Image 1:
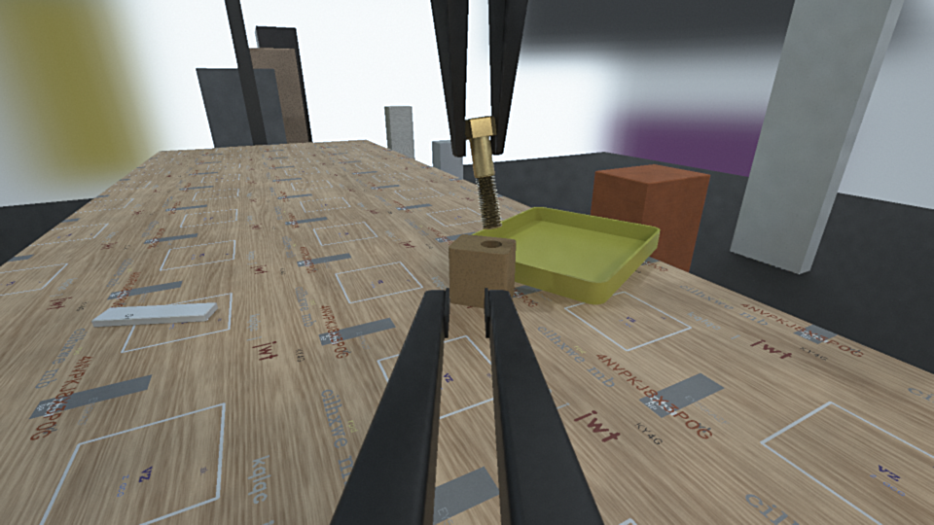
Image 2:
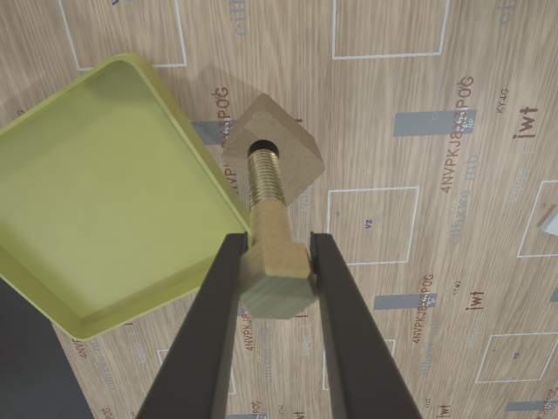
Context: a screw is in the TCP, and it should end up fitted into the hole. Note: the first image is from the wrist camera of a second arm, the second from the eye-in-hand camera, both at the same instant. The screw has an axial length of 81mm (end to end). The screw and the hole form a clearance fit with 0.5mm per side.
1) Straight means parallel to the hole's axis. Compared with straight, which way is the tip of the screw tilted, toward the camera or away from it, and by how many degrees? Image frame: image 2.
Toward the camera, 12°
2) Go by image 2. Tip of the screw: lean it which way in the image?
Right
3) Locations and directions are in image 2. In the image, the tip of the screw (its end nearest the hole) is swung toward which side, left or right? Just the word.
left
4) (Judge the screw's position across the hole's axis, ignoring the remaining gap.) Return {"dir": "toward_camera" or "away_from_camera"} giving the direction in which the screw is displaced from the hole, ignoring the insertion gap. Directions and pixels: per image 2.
{"dir": "toward_camera"}
